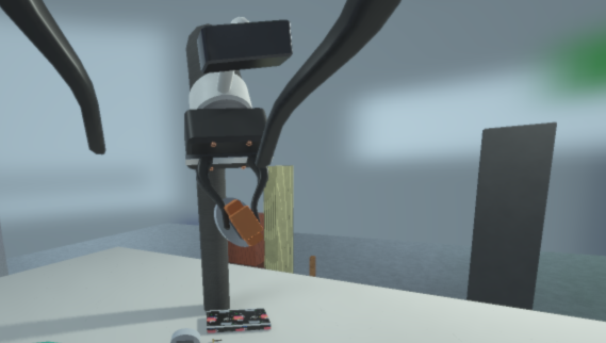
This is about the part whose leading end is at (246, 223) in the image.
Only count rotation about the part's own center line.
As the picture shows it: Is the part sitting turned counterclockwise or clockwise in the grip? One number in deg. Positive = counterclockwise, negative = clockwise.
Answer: 30
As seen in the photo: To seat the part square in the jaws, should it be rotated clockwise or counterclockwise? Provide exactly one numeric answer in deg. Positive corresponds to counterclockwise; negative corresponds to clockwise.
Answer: -30
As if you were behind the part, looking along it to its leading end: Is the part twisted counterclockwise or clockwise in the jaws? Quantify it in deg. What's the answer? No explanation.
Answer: clockwise, 30 degrees
